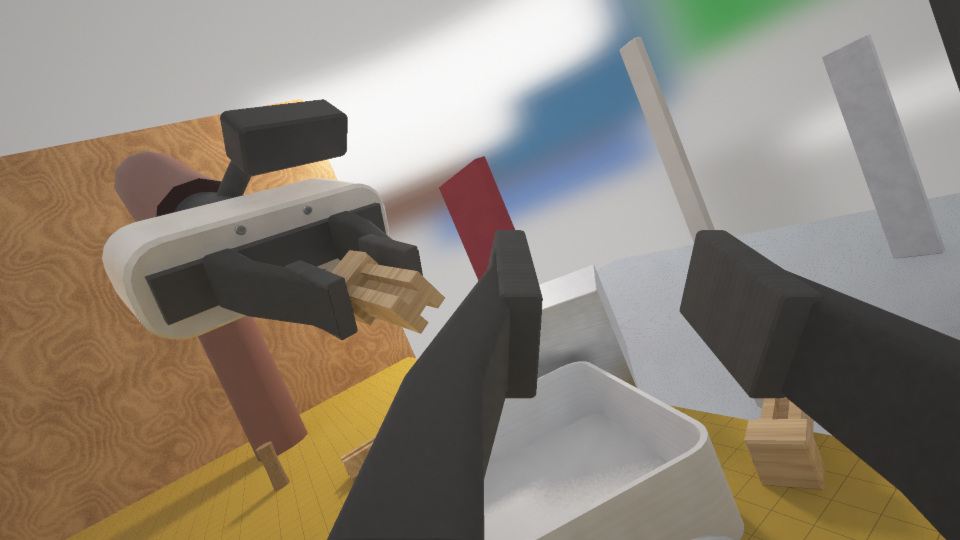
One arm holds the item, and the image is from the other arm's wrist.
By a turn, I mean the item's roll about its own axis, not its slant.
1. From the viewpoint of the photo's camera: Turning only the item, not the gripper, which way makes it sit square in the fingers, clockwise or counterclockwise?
clockwise
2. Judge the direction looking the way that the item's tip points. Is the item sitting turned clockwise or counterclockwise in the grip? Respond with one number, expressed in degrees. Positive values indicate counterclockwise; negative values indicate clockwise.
-31
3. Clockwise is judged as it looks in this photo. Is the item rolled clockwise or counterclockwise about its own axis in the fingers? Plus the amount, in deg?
counterclockwise, 31°
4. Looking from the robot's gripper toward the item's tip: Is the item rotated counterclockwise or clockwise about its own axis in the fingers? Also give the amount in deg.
clockwise, 31°
